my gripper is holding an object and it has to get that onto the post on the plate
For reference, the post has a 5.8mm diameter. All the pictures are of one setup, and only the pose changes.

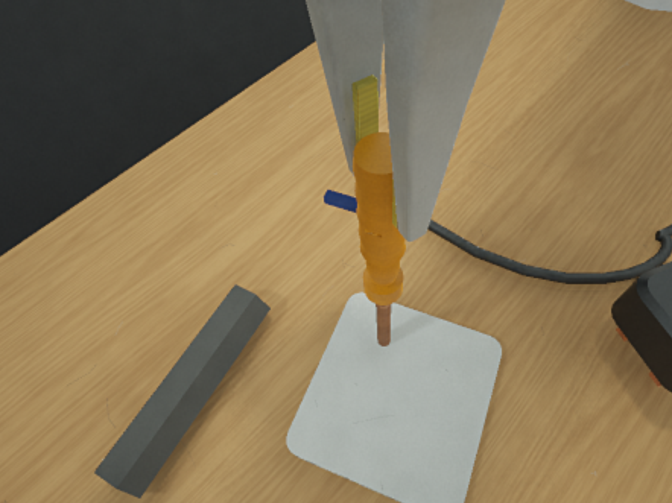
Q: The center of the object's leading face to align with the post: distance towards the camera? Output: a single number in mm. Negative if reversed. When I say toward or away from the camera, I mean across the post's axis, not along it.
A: 0.0
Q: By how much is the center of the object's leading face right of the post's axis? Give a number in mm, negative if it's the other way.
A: 0.0

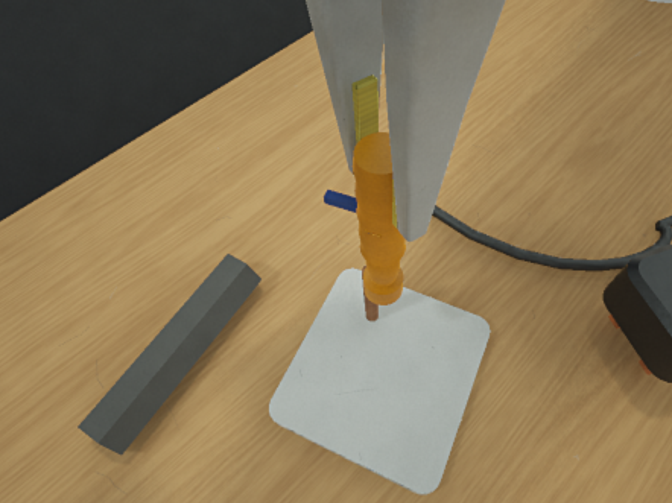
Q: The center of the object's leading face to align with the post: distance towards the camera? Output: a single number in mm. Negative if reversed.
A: -9.5
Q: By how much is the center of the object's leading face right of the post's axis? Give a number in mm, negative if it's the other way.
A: 4.8

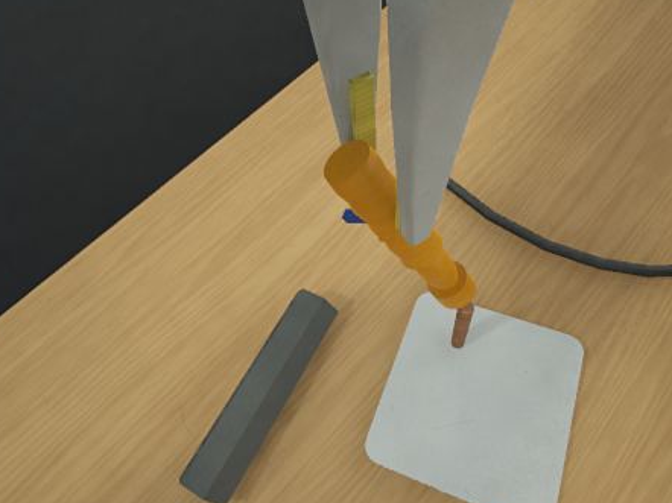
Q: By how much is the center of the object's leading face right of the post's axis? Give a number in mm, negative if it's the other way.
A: -4.3
